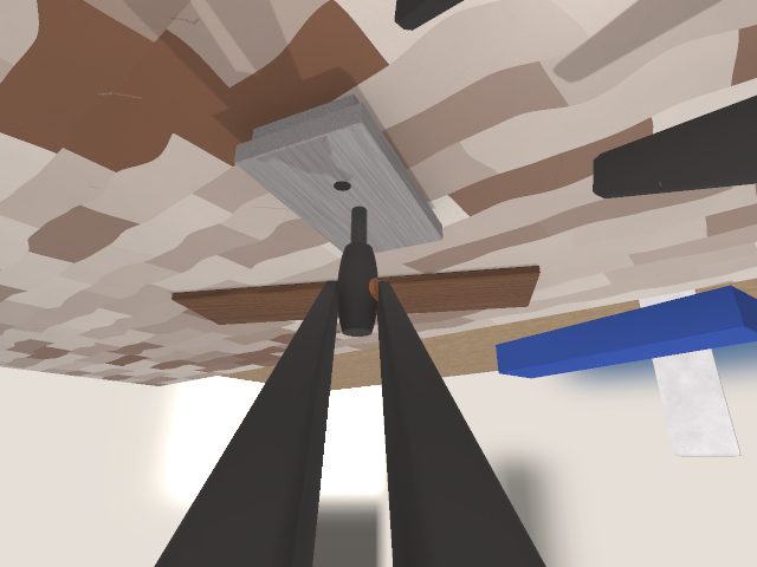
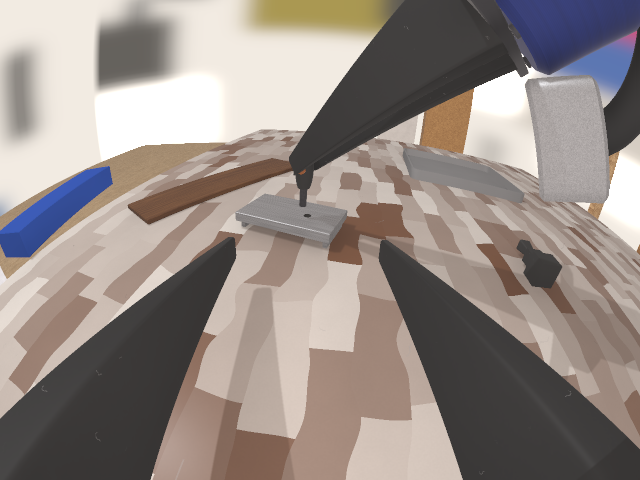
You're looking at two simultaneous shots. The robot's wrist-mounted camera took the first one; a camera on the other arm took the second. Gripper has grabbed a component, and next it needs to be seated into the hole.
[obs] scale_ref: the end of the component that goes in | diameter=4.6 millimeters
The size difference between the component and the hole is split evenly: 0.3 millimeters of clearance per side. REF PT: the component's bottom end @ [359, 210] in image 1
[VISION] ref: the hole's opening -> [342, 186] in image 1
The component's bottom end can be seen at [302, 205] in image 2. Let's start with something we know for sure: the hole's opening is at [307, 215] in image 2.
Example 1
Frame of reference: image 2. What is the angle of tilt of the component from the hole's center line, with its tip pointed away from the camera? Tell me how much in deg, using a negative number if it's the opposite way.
1
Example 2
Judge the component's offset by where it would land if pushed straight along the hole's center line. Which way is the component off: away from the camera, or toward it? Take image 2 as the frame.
toward
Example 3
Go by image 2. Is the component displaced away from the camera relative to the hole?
No
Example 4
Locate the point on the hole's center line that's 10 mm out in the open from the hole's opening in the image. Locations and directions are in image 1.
[341, 215]
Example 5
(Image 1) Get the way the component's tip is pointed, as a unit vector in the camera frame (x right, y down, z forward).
[0.00, -0.92, 0.38]
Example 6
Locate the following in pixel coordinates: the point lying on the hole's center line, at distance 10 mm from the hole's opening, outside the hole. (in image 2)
[308, 201]
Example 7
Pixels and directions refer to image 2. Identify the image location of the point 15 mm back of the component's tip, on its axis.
[303, 183]
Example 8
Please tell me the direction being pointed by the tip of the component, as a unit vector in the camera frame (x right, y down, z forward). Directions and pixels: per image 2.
[-0.07, 0.85, 0.52]
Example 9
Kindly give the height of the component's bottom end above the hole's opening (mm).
9 mm
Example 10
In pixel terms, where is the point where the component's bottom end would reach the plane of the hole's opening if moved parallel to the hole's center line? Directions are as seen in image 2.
[302, 218]
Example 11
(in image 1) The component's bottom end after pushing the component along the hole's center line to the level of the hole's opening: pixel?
[359, 184]
